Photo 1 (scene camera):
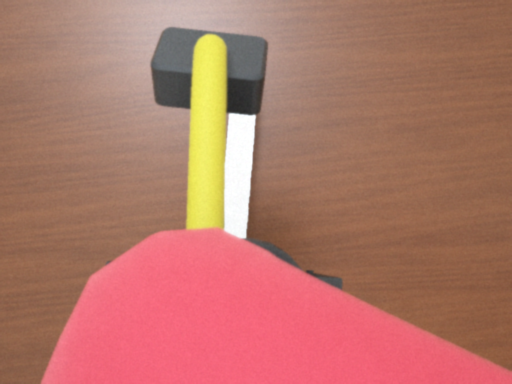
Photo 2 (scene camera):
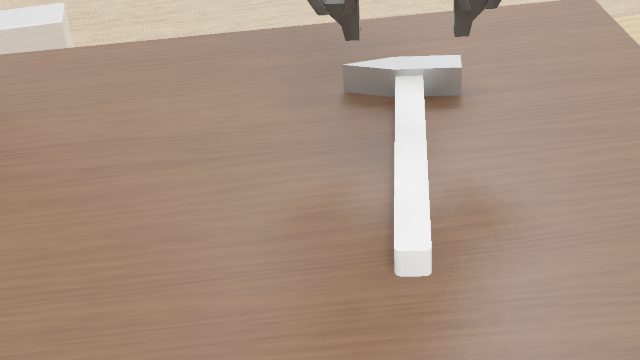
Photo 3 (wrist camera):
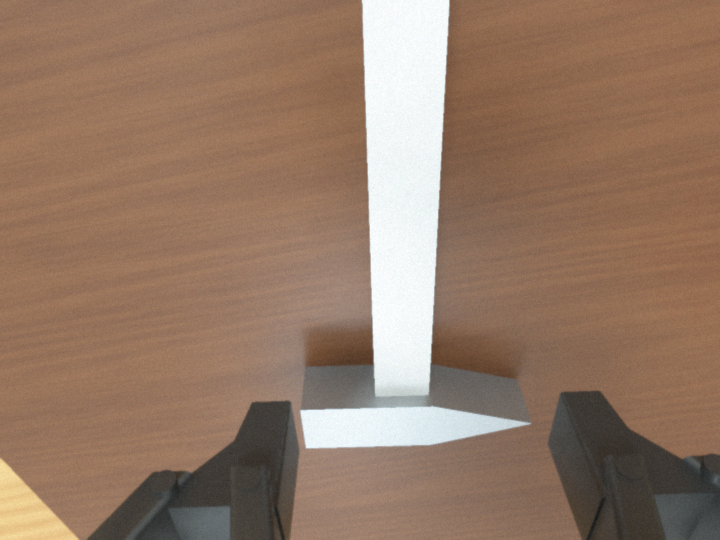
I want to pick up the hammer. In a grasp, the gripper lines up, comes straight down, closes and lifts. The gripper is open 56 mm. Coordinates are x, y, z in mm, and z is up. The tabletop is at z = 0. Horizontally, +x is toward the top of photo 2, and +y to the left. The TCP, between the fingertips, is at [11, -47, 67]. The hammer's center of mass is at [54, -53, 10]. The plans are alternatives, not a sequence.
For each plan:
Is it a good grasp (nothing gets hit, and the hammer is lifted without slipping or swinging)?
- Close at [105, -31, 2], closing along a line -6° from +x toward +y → No.
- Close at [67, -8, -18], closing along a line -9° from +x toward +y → No.
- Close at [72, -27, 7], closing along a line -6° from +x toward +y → Yes.
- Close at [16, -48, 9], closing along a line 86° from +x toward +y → Yes.
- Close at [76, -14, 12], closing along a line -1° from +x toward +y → Yes.
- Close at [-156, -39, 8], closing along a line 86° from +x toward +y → No.
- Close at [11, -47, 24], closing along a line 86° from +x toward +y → No.
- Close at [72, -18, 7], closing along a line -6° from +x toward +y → Yes.
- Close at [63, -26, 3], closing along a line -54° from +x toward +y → No.
